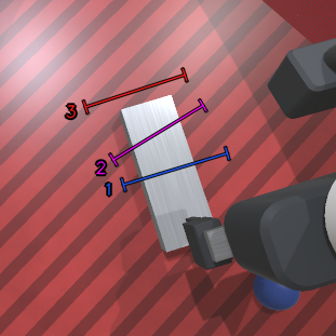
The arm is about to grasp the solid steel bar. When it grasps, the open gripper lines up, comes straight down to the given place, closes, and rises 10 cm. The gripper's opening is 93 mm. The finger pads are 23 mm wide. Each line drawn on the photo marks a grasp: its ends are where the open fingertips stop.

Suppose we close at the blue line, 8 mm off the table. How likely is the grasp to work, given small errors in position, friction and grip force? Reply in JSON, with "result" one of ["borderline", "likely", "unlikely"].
{"result": "likely"}
